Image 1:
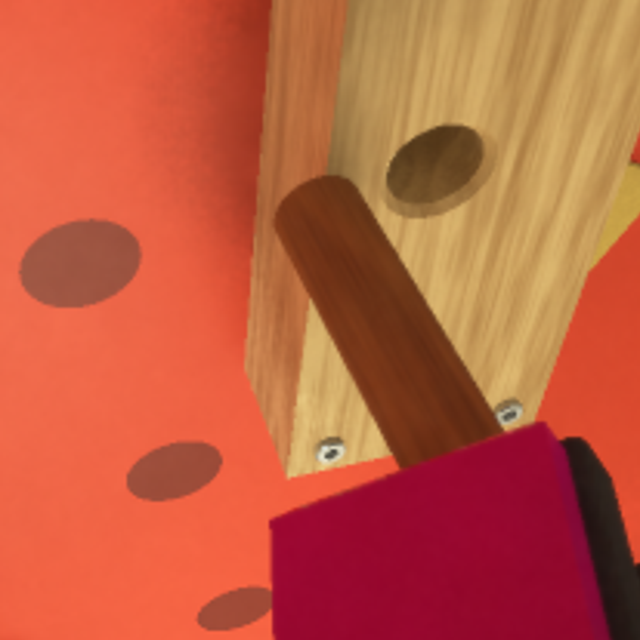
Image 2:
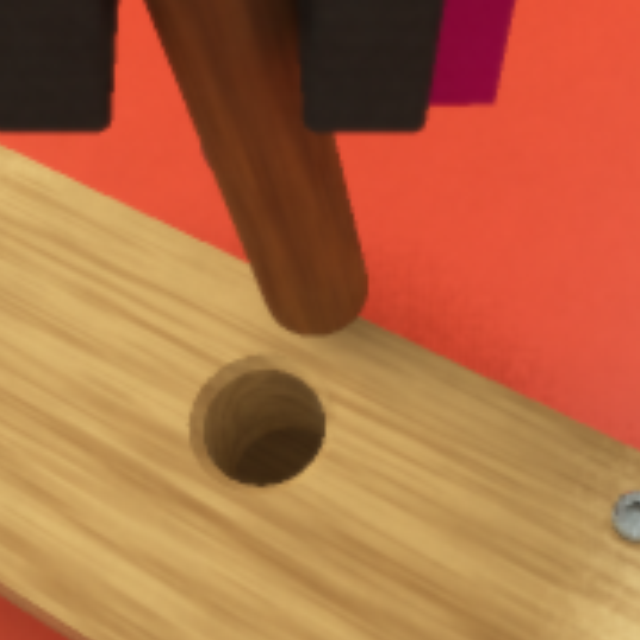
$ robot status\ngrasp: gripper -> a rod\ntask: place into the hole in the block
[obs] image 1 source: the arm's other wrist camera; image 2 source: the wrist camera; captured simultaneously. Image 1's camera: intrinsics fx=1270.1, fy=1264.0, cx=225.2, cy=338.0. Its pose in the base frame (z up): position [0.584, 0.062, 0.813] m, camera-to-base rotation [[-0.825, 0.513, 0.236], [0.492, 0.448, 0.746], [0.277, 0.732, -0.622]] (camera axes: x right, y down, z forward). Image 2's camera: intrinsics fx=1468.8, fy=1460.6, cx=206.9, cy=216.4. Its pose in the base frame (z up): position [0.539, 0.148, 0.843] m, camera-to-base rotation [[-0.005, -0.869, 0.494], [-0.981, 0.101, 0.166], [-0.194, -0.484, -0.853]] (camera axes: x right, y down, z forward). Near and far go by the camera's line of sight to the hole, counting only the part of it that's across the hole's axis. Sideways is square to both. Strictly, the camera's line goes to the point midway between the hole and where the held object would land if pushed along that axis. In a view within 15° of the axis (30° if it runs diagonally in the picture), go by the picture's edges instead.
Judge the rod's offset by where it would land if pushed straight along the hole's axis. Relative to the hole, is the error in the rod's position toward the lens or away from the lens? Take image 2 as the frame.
Away from the lens
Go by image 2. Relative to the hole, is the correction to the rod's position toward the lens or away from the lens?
Toward the lens
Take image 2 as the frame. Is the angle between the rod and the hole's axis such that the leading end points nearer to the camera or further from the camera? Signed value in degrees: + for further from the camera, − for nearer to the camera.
3
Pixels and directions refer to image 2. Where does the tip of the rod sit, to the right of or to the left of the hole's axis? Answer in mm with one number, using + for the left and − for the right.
-8.9
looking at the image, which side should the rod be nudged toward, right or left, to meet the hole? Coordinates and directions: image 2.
left
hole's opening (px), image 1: x=439, y=171
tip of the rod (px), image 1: x=317, y=211
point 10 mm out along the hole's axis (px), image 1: x=476, y=234
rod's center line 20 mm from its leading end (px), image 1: x=391, y=343
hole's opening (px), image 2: x=261, y=422
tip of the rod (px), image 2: x=315, y=287
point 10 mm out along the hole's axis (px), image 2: x=242, y=379
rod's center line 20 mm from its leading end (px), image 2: x=285, y=190
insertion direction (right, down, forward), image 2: [0.19, 0.48, 0.85]
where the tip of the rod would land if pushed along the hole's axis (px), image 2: x=316, y=289
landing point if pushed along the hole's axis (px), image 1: x=316, y=209
